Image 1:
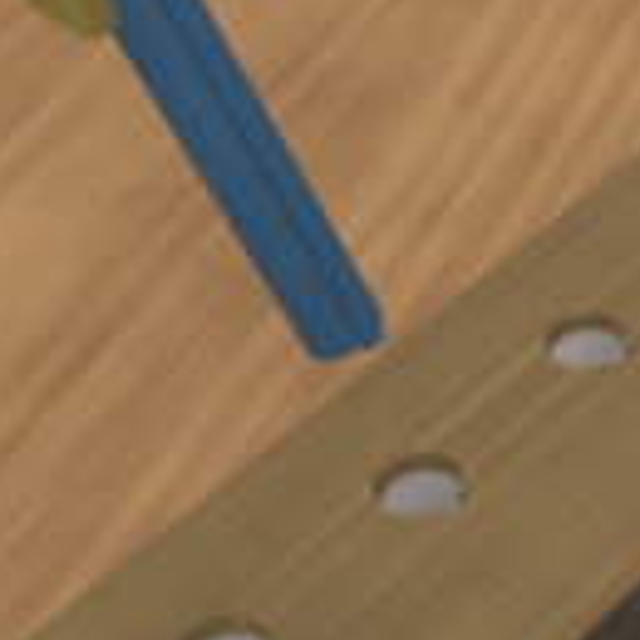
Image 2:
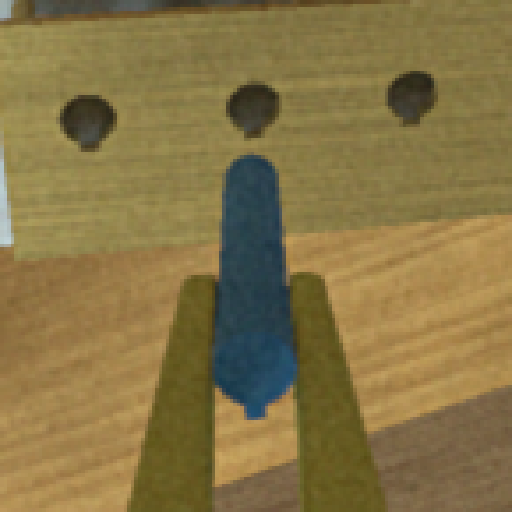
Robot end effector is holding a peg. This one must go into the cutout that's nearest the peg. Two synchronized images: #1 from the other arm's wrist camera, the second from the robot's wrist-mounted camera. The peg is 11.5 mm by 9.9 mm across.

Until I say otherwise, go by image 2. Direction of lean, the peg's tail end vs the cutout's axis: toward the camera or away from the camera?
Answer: Toward

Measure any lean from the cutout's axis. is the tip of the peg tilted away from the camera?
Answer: yes

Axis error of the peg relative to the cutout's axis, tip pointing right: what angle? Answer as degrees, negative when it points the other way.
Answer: +4

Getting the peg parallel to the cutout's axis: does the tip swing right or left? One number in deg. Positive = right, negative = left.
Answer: -4

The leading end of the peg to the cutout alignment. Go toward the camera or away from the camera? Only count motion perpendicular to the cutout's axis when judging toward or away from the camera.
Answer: Away

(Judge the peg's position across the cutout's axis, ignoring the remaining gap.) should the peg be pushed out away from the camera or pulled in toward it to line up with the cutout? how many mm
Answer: pushed out away from the camera, 2 mm

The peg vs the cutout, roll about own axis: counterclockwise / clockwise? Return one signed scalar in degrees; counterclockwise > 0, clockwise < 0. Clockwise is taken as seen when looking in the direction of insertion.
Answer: -1

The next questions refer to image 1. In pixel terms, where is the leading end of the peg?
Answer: [344, 331]

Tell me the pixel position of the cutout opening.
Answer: [417, 483]

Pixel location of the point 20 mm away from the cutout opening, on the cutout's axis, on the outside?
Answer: [391, 370]

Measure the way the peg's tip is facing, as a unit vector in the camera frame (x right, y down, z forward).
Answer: [0.29, 0.74, 0.61]

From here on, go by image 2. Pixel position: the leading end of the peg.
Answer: [251, 180]

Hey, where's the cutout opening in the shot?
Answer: [253, 107]

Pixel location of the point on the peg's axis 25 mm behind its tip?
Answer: [252, 232]

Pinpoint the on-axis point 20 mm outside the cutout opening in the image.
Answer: [268, 157]

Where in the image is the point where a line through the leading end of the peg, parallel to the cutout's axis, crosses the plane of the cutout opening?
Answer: [231, 104]

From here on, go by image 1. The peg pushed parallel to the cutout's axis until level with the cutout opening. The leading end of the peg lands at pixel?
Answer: [386, 501]
